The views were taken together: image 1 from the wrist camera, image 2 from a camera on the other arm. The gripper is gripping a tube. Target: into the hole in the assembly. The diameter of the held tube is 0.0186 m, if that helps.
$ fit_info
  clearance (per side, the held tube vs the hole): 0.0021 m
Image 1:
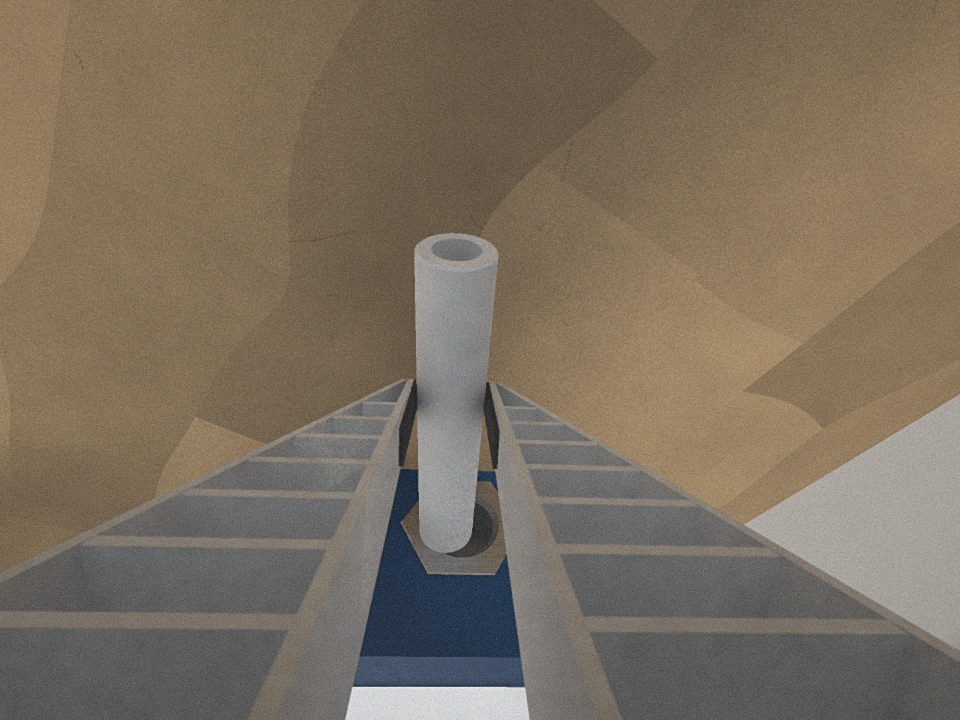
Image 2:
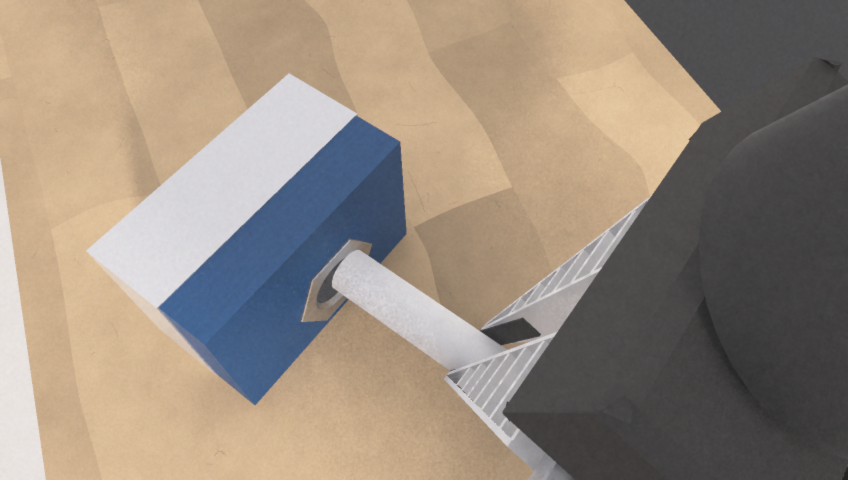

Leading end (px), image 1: [445, 528]
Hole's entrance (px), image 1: [462, 522]
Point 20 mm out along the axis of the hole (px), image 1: [464, 487]
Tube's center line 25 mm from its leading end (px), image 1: [447, 483]
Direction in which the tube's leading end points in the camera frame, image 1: [-0.07, 0.79, 0.61]
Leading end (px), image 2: [347, 269]
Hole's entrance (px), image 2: [338, 282]
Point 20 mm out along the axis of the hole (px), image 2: [376, 309]
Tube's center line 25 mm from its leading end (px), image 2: [395, 303]
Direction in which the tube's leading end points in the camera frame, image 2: [-0.80, -0.51, 0.31]
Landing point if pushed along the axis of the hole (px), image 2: [346, 269]
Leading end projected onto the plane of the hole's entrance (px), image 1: [445, 528]

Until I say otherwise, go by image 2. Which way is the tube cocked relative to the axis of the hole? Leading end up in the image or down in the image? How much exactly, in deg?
0 deg

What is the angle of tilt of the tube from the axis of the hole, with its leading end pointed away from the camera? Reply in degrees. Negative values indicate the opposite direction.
0

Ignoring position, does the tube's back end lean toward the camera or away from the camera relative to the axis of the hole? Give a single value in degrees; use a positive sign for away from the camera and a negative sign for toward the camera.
0

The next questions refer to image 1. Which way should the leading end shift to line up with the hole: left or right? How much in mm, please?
5.7 mm right

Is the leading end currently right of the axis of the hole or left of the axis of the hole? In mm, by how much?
5.7 mm left

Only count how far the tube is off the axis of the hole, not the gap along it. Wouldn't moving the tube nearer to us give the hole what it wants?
No

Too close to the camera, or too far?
Too close.
